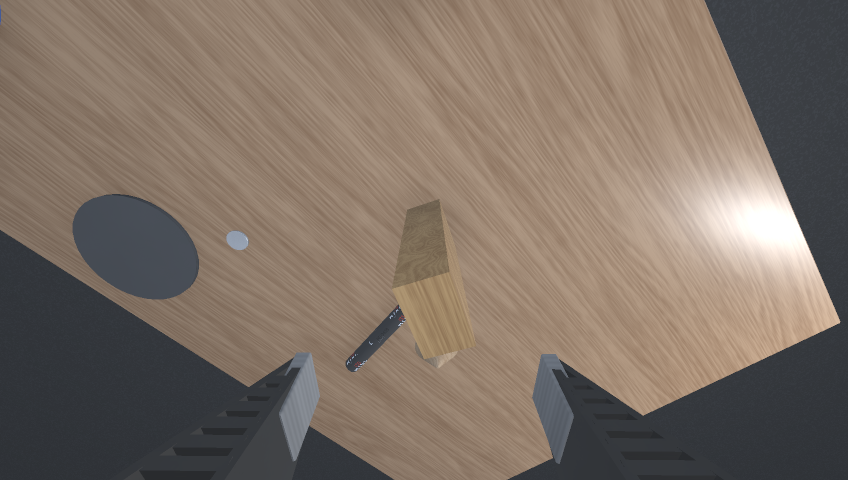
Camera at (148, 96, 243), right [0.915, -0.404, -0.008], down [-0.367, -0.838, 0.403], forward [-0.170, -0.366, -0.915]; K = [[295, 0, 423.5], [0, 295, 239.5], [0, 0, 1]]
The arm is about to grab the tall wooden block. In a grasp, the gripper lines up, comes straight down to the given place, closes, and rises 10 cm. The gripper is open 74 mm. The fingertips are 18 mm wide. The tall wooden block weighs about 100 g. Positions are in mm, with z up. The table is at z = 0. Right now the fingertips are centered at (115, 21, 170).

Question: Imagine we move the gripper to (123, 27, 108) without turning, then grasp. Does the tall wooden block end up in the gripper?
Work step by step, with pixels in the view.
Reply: Open fingertips: (364, 264) and (507, 264)
Their height above the table: 108 mm
Way in: clear.
The fingers overlap it by 15 mm from their tips.
Width at the pads: 32 mm
Once gripped, the pads press on it about 5° from head-on.
Weight: about 100 g
Center of mass: (433, 261), 21 mm horizontally from the middle of where it's gripped
The pads can hold that.
Answer: Yes.
